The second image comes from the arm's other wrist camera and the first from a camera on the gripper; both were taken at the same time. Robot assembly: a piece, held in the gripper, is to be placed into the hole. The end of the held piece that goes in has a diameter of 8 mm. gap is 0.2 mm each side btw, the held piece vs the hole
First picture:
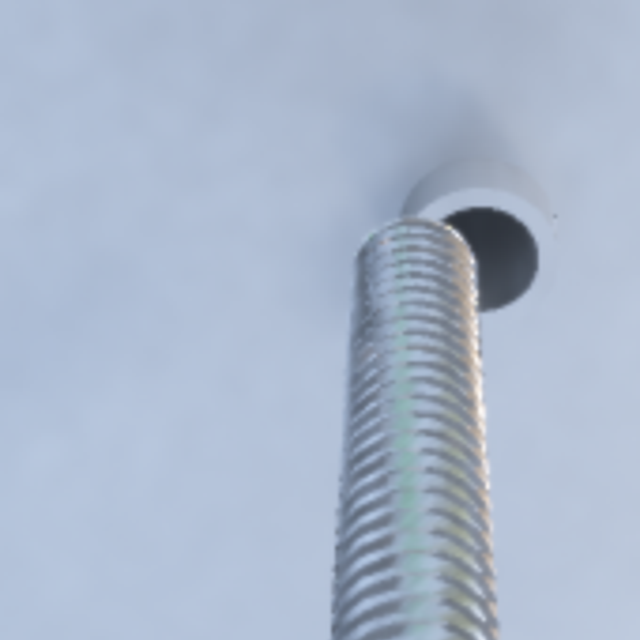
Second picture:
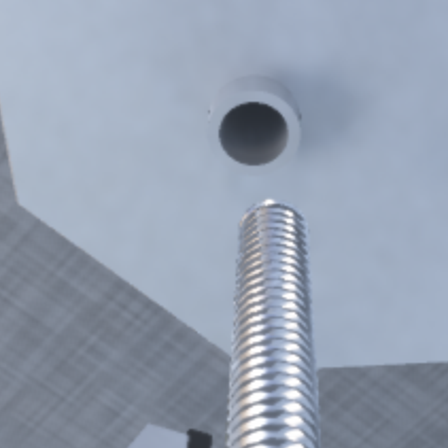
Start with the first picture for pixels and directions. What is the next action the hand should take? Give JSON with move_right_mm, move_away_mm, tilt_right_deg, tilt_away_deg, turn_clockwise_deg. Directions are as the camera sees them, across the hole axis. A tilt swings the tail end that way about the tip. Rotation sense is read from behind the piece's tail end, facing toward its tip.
{"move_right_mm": 4.3, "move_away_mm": 5.5, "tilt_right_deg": 0, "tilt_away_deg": 0, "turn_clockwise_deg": 0}
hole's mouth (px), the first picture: (479, 260)
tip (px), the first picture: (414, 268)
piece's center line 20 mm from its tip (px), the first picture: (414, 447)
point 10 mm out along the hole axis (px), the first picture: (484, 333)
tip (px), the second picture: (273, 228)
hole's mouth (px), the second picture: (253, 134)
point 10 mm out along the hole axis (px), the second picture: (252, 171)
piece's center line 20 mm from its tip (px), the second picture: (273, 330)
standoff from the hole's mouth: 11.1 mm
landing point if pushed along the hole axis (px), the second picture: (273, 183)
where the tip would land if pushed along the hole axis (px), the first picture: (414, 190)
